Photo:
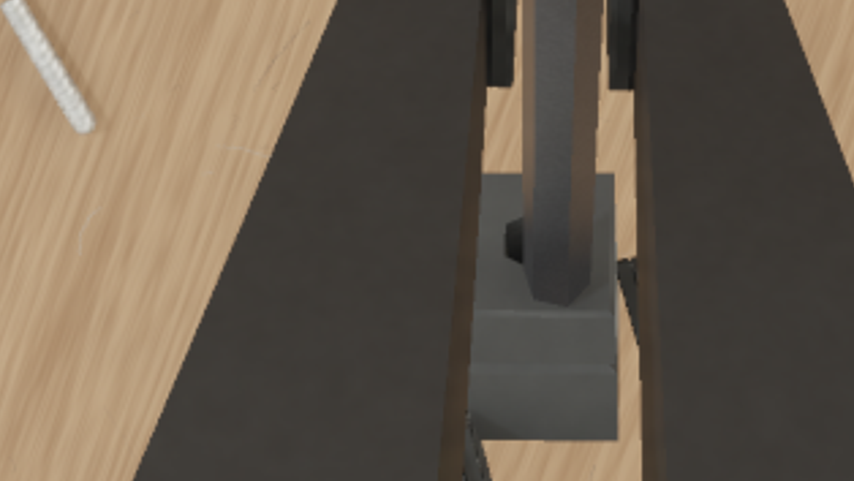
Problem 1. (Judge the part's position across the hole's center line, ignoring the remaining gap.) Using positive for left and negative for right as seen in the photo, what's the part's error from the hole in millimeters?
-2 mm
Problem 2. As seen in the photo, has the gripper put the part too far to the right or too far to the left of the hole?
It has put it too far to the right.
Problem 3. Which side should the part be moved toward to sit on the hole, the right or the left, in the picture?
left
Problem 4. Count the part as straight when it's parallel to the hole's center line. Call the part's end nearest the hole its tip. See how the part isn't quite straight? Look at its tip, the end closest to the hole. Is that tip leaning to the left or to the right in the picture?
Left
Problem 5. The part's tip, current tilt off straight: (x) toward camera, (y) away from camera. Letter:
y
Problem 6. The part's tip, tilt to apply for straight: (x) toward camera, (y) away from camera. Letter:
x
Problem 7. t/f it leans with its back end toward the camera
true
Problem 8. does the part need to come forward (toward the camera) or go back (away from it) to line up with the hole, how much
back, 4 mm
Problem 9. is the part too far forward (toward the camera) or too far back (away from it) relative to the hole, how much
too far forward, 4 mm
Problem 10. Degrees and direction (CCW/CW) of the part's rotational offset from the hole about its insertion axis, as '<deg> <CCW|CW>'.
19 CCW
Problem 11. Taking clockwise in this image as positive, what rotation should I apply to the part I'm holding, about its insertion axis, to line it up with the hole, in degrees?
+19°
